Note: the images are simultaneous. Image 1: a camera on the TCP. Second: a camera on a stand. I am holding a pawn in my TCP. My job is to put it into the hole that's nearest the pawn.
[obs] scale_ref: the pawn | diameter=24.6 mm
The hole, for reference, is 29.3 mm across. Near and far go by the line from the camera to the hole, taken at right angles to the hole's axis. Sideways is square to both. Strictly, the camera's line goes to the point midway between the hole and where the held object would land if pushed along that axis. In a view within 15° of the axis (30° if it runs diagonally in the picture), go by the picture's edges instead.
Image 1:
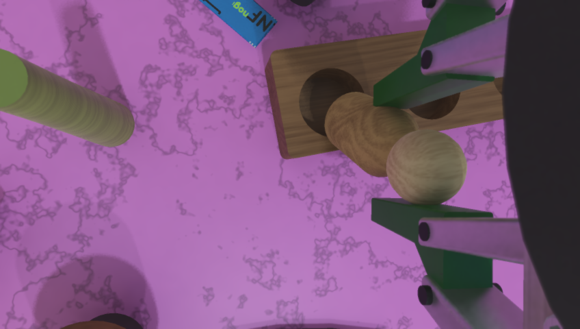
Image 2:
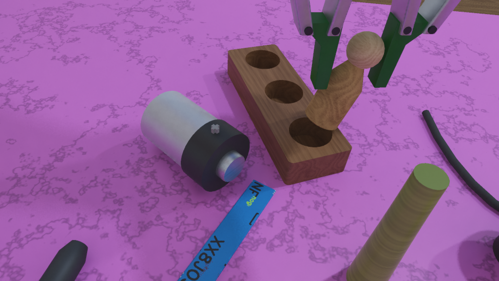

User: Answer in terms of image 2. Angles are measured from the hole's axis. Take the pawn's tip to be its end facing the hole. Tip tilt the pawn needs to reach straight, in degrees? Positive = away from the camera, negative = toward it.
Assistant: +14°
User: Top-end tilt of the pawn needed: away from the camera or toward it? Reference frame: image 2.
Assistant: The top end needs tilting 14° toward the camera.
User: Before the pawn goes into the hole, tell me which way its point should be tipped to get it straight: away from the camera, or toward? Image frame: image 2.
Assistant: Away
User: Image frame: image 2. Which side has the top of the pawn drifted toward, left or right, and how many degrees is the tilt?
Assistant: Right, 17°
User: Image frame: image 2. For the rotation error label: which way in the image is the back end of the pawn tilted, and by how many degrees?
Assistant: Right, 17°
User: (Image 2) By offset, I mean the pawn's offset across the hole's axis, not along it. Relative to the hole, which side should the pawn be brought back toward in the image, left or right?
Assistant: Left
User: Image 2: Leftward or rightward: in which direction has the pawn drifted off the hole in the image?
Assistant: Rightward
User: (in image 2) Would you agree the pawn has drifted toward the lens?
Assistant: No
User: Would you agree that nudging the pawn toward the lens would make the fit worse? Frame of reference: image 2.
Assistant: No
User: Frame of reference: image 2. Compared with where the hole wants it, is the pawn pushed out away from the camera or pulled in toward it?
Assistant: Pushed out
